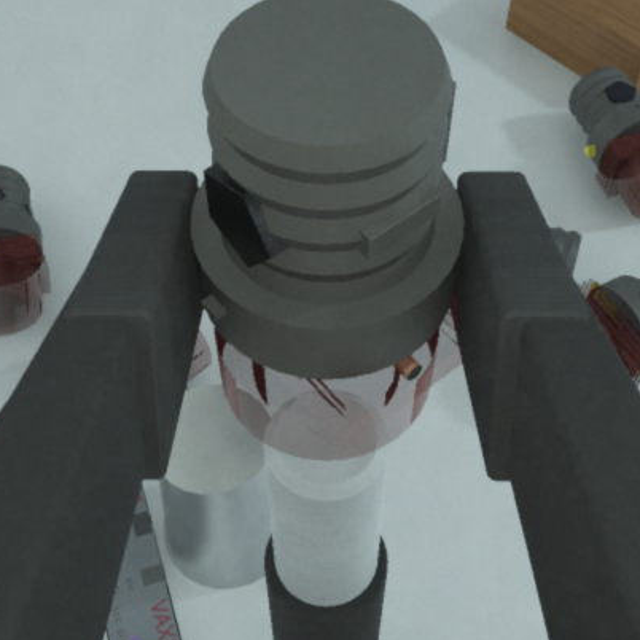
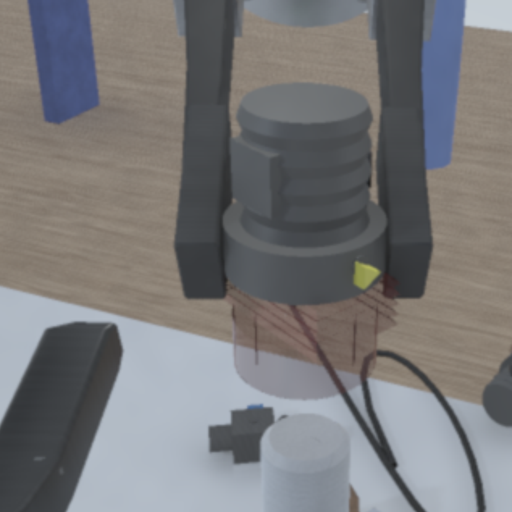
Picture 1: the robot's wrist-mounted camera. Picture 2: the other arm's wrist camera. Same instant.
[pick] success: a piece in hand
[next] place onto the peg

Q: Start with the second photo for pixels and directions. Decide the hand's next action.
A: It's lined up and straight, so push it straight on.
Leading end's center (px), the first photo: (326, 366)
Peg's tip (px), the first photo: (326, 437)
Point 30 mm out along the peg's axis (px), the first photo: (326, 337)
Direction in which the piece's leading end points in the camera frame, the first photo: [0.00, 0.60, 0.80]
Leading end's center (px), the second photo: (305, 357)
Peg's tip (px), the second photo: (305, 436)
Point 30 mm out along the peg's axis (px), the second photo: (305, 328)
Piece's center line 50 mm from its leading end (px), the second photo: (305, 148)
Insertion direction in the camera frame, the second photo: [-0.04, 0.88, 0.47]
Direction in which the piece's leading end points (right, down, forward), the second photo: [-0.04, 0.88, 0.47]
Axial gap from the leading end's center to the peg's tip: 22 mm
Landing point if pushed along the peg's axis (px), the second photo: (305, 436)
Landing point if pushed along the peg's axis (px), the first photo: (326, 437)
